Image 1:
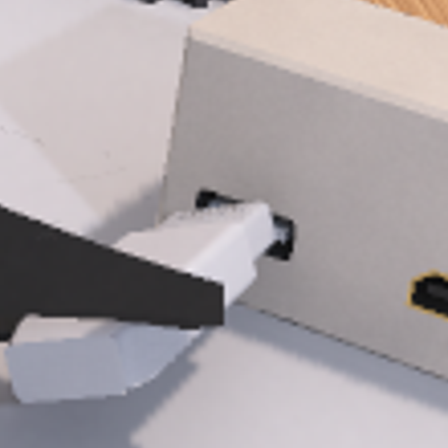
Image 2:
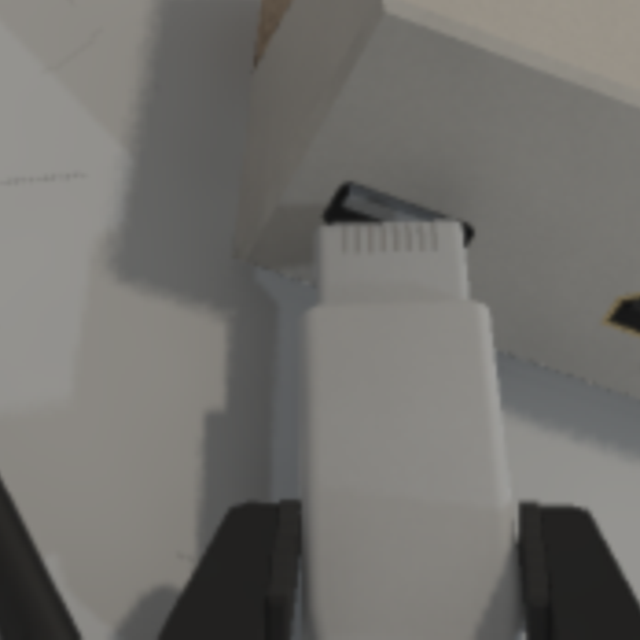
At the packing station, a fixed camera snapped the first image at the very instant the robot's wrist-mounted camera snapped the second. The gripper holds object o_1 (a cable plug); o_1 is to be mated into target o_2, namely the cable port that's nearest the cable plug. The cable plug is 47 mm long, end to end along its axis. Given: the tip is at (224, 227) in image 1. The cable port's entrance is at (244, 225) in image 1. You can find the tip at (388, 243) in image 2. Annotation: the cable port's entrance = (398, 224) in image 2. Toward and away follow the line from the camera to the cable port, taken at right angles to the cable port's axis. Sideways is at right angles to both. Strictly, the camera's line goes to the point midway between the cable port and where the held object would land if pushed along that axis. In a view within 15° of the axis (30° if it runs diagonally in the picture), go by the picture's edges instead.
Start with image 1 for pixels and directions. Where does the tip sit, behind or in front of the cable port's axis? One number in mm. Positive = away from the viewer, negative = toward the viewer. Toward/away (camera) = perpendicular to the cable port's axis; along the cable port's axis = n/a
0.4
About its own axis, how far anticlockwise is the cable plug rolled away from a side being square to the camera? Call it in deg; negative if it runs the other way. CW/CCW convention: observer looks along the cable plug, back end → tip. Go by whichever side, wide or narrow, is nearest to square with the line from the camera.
-31
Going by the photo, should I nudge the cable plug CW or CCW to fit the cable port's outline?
Nudge it 24° CW.
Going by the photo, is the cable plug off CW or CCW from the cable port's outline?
It's off 24° CCW.
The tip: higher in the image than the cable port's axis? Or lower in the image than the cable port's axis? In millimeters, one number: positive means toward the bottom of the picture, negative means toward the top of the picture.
-1.3
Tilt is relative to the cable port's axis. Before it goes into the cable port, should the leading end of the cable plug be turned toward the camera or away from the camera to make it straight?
toward
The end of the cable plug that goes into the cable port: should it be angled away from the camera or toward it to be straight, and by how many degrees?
Toward the camera, 3°
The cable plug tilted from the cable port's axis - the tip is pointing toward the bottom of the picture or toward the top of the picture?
Up
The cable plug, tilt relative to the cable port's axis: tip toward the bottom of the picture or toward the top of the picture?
Up
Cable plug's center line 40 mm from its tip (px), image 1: (91, 346)
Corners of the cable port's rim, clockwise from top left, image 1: (198, 186), (297, 221), (290, 263), (191, 228)
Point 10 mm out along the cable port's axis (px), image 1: (209, 251)
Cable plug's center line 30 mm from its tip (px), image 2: (405, 516)
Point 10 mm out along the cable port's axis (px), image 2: (397, 303)
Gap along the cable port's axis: 3.5 mm
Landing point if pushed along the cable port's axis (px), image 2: (389, 216)
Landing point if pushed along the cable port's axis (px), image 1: (235, 218)
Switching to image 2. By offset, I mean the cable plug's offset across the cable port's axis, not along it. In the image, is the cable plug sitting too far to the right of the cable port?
No
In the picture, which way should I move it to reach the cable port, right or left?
right
